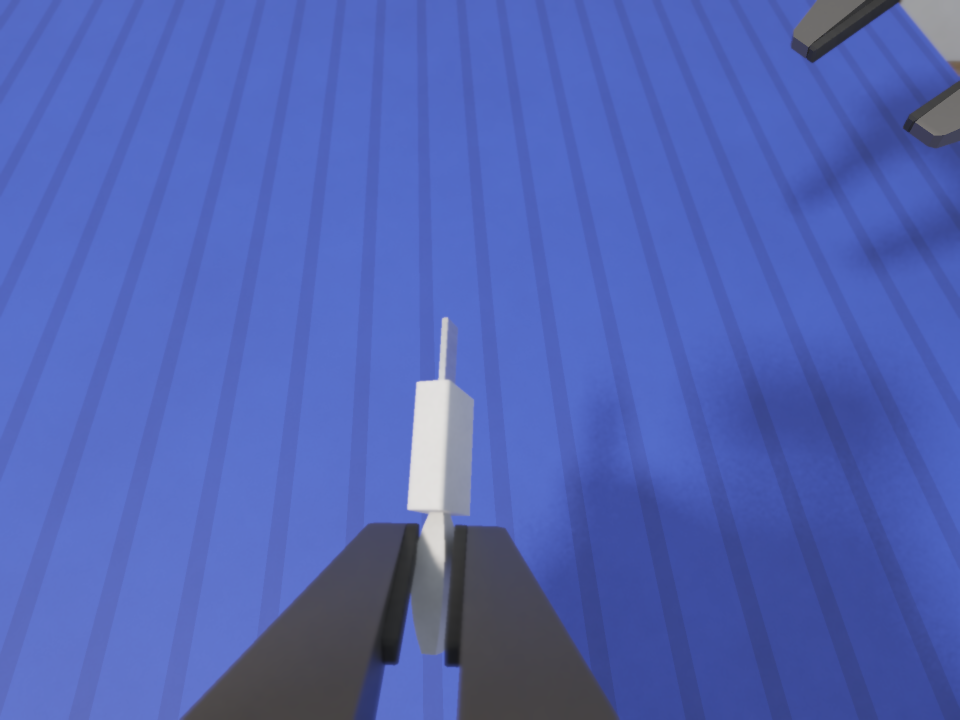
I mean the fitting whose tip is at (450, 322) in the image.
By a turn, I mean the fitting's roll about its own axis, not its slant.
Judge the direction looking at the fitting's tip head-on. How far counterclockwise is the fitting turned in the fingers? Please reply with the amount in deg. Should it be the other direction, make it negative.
-19

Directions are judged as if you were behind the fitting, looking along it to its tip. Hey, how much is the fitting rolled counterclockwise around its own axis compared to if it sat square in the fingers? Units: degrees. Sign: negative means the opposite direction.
19
